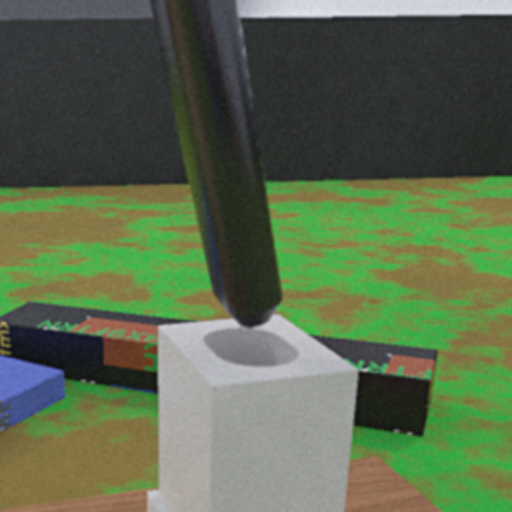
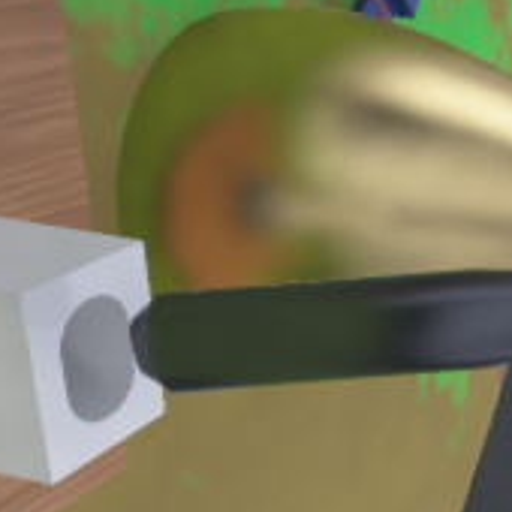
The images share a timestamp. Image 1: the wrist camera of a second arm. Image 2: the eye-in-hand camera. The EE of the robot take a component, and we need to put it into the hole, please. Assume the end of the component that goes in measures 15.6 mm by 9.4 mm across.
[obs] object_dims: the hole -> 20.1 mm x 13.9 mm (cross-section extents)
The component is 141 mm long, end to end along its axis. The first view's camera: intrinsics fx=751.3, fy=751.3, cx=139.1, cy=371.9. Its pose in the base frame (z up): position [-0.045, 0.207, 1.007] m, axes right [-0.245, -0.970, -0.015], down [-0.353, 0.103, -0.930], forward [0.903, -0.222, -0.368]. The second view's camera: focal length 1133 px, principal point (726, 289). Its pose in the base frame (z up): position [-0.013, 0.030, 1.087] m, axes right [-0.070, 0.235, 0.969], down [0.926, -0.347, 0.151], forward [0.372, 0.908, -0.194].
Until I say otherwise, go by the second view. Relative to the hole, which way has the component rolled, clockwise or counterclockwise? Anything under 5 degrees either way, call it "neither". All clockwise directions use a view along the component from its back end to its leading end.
neither
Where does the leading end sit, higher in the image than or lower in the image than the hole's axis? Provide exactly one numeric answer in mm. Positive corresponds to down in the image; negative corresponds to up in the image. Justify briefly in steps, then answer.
Leading end at (142, 344), hole at (99, 359)
Gap along the axis ≈ 6.8 mm
Pushed straight in, it lands at (103, 337)
Its miss has a component of 21.8 px up in the image
Scale that way ≈ 6.7 px/mm
Offset = 21.8 / 6.7 = 3.3 mm
Answer: -3.3
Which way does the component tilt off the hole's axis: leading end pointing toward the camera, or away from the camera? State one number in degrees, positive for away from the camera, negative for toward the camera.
-9
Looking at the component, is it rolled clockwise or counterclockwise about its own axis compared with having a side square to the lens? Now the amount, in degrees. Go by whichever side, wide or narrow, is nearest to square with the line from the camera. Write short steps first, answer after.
Across its leading end, its midline runs from (134, 315) to (149, 373)
Square to the camera, that would run from (139, 314) to (144, 375)
So it's rolled about 19° counterclockwise
Answer: Counterclockwise, 19 degrees
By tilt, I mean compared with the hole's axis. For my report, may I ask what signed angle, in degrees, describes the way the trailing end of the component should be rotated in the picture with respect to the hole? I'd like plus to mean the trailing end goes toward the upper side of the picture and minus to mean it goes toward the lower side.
-15°
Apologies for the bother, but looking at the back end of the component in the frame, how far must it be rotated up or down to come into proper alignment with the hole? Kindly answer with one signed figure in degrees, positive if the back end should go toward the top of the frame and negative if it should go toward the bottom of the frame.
-15°
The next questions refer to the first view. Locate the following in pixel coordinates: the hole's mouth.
(249, 345)
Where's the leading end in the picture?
(250, 313)
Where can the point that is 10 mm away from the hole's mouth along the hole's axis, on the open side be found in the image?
(252, 289)
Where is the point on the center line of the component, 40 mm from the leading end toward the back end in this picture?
(203, 60)
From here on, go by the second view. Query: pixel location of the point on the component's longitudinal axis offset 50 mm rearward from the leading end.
(474, 319)
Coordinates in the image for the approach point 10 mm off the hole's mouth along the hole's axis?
(156, 370)
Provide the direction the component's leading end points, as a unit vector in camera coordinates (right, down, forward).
[-1.00, 0.08, 0.00]
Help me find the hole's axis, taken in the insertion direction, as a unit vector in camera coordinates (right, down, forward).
[-0.97, -0.15, 0.19]
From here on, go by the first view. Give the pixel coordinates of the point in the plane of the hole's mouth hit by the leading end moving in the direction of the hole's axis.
(248, 352)
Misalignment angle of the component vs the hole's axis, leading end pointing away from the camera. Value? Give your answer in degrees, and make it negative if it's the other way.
14
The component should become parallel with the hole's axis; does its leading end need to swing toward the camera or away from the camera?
Toward
